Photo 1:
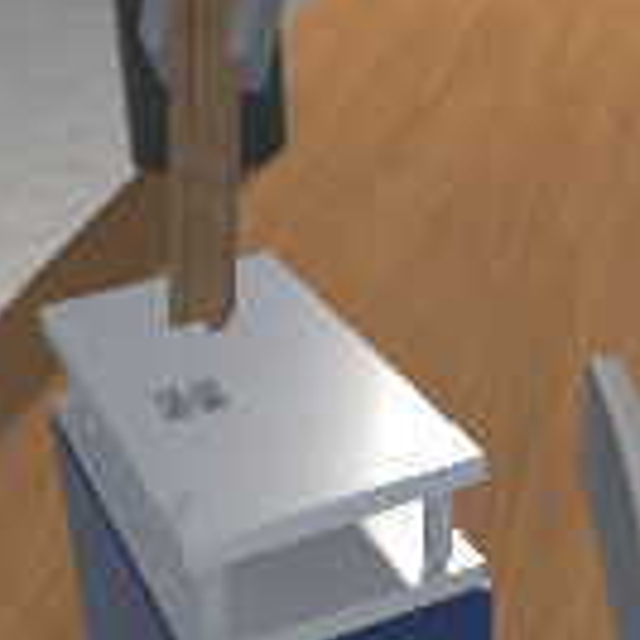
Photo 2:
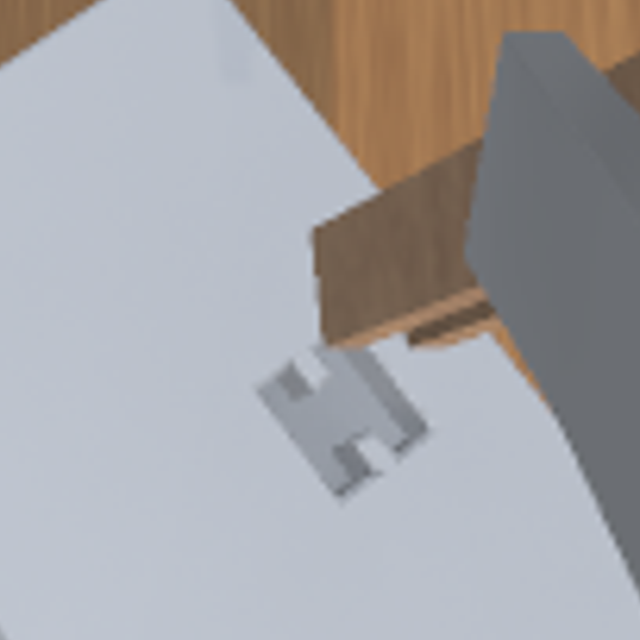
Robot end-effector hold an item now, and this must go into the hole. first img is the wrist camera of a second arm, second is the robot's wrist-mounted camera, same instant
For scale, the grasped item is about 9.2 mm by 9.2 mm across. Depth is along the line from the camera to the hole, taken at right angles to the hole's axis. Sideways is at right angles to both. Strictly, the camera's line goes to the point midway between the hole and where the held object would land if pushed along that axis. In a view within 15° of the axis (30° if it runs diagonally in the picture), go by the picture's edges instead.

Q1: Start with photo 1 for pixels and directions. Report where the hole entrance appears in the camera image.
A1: (189, 398)
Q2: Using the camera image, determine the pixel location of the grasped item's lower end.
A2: (201, 317)
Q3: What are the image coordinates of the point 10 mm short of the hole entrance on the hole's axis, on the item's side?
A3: (184, 348)
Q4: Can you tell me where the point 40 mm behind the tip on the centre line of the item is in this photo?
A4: (206, 81)
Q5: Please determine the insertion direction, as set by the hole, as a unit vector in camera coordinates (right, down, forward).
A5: [0.07, 0.90, 0.44]
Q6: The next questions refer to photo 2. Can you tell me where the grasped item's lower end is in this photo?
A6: (376, 288)
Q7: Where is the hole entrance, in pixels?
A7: (347, 408)
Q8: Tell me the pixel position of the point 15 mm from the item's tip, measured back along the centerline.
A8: (448, 256)
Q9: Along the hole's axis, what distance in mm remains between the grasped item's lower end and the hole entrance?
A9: 19.3 mm
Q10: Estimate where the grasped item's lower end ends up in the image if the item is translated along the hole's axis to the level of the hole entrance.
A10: (276, 338)
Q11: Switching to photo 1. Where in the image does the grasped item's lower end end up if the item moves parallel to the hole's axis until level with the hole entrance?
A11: (211, 417)
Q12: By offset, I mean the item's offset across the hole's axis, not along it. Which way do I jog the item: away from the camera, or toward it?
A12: away
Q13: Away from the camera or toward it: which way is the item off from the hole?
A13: toward
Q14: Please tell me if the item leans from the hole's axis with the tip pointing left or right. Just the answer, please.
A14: Left
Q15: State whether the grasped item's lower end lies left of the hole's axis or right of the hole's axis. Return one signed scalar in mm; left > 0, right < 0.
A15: -3.5
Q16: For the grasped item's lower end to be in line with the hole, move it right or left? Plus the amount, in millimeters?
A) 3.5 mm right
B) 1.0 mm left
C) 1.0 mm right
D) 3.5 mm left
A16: D
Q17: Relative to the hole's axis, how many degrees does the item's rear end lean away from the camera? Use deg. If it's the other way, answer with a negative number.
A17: 2
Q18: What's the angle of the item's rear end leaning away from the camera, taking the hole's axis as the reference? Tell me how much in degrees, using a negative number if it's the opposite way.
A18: 2
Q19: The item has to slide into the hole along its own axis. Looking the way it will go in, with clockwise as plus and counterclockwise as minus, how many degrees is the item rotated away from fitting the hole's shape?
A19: +33°
